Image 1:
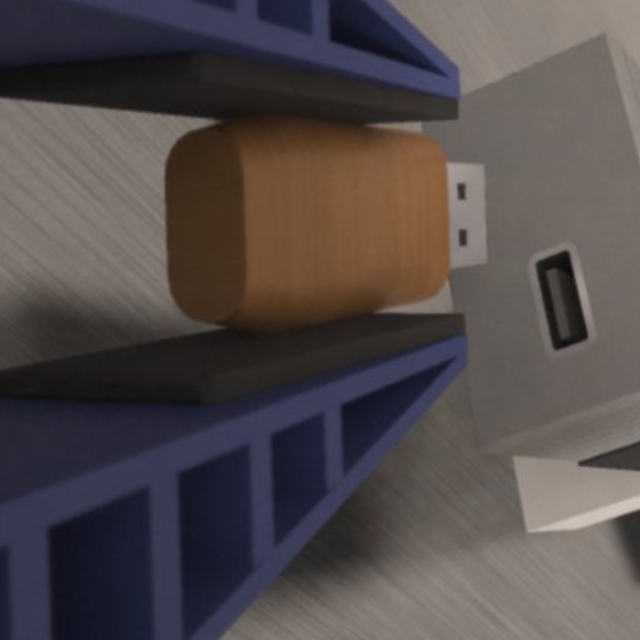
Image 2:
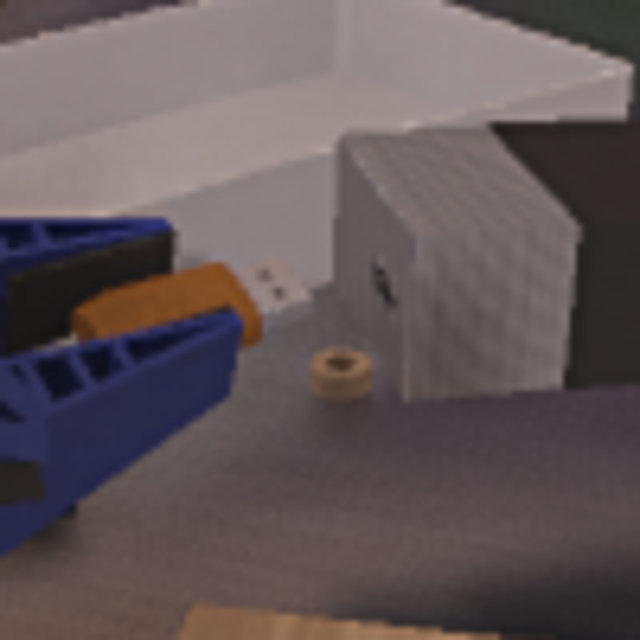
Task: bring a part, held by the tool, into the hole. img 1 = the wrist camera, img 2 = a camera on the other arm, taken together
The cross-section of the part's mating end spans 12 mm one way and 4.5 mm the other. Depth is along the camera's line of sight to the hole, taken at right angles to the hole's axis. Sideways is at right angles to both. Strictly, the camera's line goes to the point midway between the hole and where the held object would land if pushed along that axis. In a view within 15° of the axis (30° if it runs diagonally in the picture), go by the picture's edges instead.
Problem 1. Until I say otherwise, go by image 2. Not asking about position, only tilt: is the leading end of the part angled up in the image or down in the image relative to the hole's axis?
Up
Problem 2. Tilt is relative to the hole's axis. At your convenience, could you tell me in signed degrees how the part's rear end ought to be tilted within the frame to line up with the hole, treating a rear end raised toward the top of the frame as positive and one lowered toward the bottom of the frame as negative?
+10°
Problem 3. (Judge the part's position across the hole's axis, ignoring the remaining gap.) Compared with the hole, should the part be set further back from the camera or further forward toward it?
Further forward
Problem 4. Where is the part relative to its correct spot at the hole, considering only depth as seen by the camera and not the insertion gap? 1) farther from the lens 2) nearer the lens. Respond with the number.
1
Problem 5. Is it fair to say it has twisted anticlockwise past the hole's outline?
No
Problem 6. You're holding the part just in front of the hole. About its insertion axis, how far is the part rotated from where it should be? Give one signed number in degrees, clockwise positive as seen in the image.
+20°
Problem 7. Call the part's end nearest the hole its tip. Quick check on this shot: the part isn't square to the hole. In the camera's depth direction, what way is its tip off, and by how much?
Away from the camera, 15°
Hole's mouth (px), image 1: (561, 299)
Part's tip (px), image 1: (469, 214)
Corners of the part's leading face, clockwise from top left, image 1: (451, 165), (484, 164), (487, 263), (454, 263)
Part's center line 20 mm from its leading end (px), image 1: (369, 218)
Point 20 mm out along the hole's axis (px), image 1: (478, 263)
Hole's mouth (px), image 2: (383, 283)
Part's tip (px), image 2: (296, 285)
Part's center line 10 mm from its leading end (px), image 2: (248, 299)
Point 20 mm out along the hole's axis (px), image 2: (272, 292)
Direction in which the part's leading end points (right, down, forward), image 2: [0.79, -0.32, 0.52]
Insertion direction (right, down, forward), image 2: [0.94, -0.12, 0.32]
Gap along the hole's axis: 1.34 cm
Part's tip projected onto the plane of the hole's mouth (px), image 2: (368, 279)
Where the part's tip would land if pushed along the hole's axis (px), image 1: (523, 242)
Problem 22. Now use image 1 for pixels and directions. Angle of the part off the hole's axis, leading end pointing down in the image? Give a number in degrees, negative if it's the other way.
-15
